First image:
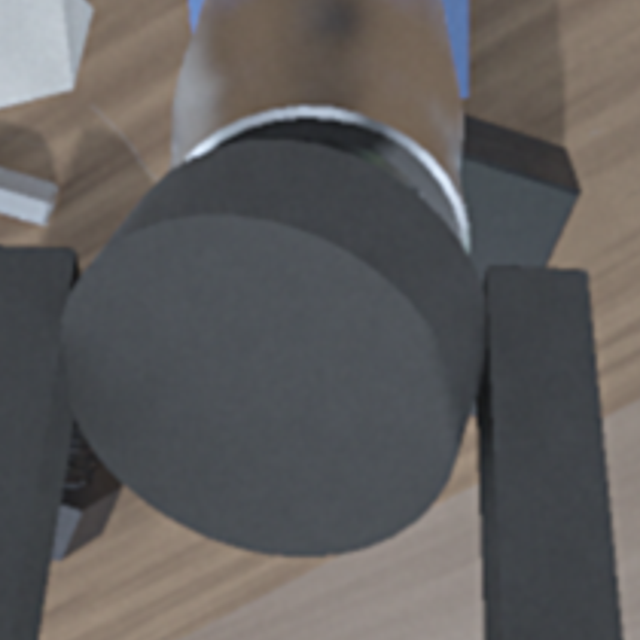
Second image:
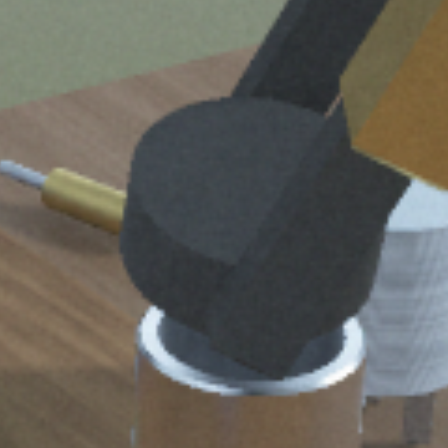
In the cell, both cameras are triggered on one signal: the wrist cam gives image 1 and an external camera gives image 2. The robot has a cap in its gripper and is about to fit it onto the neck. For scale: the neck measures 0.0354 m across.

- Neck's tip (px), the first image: [310, 259]
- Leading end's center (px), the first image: [300, 310]
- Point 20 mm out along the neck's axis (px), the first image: [305, 353]
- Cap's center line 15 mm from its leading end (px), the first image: [255, 398]
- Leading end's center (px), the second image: [247, 255]
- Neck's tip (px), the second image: [251, 333]
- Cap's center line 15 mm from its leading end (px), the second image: [261, 181]
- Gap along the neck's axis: 0.0138 m
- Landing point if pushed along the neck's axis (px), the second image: [243, 335]
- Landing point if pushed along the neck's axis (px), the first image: [304, 249]
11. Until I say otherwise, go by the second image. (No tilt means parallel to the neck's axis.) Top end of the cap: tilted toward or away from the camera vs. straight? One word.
toward
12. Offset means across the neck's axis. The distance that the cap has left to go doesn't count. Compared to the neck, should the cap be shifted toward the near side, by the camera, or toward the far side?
Toward the far side, 0.8 mm.
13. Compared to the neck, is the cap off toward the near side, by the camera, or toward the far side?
Toward the near side, 0.8 mm.
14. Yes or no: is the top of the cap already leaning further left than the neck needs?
no
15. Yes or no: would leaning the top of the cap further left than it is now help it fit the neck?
yes
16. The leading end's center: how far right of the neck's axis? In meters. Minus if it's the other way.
-0.0011
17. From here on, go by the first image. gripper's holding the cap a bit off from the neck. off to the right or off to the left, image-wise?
to the left
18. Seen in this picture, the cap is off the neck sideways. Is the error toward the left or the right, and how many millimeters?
Toward the left, 0.8 mm
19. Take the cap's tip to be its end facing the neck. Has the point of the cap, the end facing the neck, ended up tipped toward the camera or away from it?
Toward the camera
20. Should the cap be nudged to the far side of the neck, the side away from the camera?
Yes
